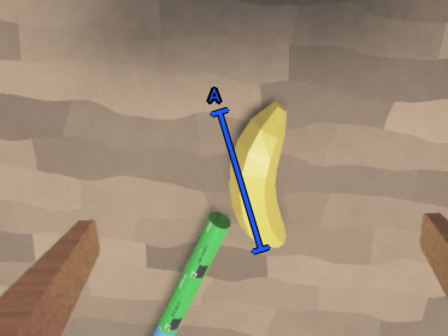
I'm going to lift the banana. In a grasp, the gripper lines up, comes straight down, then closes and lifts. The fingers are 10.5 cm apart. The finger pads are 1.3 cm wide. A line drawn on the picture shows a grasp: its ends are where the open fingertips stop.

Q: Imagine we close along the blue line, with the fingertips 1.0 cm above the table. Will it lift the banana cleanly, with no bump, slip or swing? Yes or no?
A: No
